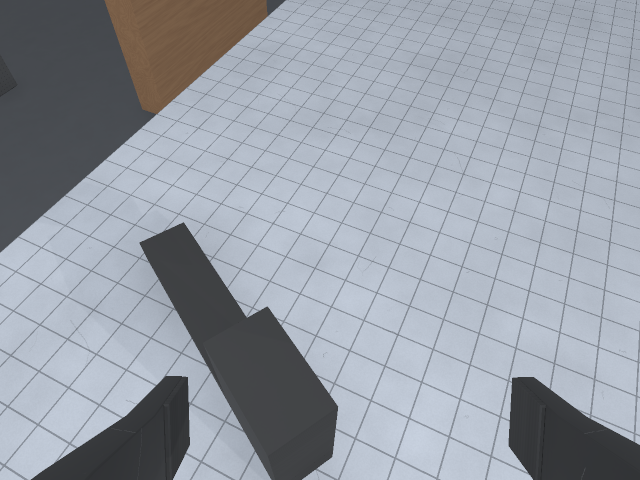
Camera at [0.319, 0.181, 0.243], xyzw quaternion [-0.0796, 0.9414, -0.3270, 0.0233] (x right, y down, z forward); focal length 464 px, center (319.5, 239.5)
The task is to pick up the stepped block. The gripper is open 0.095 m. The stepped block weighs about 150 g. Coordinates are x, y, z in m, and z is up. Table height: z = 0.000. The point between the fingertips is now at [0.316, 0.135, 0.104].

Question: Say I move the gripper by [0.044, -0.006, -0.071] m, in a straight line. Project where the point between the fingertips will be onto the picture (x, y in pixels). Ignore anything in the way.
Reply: [241, 434]

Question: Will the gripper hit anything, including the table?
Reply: No
